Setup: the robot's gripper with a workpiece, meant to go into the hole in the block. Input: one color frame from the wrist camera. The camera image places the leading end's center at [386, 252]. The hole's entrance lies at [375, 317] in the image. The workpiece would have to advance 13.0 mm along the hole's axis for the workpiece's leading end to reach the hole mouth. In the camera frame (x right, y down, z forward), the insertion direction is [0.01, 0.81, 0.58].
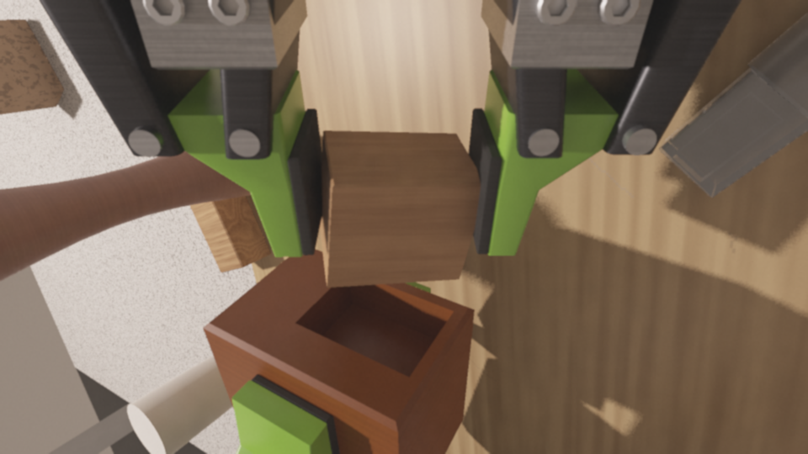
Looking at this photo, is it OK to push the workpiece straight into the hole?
No. Tilt the workpiece's tail end 8° left and 4° away from the camera, pivoting on its leading end. Turn it 42° clockwise, as seen from its tail end. Move the workpiece 3.4 mm left and 6.8 mm toward the camera. Then guide it straight in.
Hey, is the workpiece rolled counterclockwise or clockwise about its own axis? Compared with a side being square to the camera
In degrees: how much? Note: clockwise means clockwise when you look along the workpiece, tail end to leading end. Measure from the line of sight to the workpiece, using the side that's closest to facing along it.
16° counterclockwise
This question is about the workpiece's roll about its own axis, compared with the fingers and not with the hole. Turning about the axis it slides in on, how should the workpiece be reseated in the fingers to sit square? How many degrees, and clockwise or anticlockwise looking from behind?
11 degrees clockwise
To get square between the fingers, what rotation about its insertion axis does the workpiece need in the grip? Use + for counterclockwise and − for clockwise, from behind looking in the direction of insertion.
-11°
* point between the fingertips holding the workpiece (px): [395, 223]
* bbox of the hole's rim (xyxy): [294, 270, 453, 377]
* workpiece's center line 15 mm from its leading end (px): [395, 198]
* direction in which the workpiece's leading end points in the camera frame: [-0.14, 0.77, 0.63]
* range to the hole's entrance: 10.9 cm
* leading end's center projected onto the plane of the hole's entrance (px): [388, 295]
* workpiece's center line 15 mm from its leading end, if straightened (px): [384, 195]
